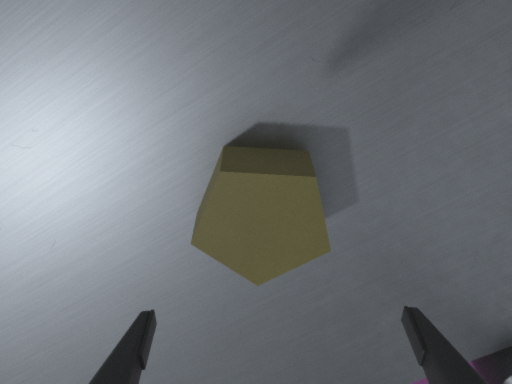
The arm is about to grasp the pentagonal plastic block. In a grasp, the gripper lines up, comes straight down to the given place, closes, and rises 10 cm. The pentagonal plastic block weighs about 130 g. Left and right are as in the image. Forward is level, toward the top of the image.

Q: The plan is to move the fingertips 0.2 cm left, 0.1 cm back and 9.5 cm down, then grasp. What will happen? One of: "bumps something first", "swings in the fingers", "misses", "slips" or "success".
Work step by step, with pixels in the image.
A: Open fingertips: (186, 186) and (344, 184)
Their height above the table: 2.4 cm
Way in: clear.
The fingers overlap it by 0.8 cm from their tips.
Width at the pads: 5.9 cm
Once gripped, the pads press on it about 20° from head-on.
Weight: about 130 g
Center of mass: (262, 213), 2.3 cm horizontally from the middle of where it's gripped
The pads can hold that.
Answer: success

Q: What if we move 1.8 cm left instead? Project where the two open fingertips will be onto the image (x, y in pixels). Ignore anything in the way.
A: (105, 316) and (352, 313)
